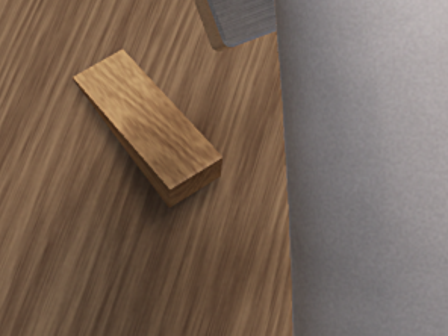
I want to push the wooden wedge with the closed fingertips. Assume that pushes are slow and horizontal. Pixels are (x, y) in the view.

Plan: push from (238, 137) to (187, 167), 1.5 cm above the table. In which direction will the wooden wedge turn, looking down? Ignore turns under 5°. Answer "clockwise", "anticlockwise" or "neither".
clockwise

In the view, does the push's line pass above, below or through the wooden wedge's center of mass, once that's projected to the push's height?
Below it

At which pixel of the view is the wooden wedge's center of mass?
(158, 137)

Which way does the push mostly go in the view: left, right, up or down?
left
